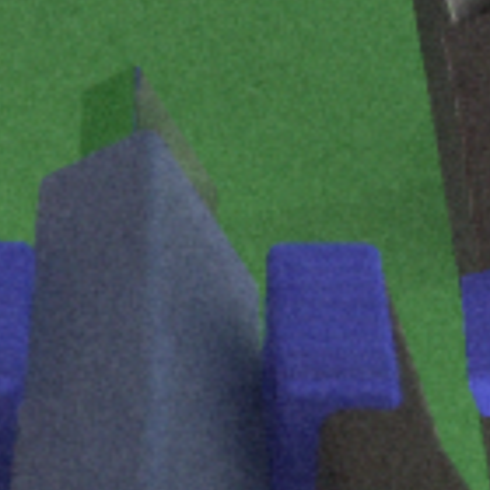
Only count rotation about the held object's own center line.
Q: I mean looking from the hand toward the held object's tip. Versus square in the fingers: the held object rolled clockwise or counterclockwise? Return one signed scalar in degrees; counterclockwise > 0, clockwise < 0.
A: 29.7
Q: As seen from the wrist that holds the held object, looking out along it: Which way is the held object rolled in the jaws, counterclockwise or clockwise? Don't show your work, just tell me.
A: counterclockwise
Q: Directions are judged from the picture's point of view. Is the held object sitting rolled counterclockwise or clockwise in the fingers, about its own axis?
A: counterclockwise
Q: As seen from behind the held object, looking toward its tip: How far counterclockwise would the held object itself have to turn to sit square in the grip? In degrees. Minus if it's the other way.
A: -29.7
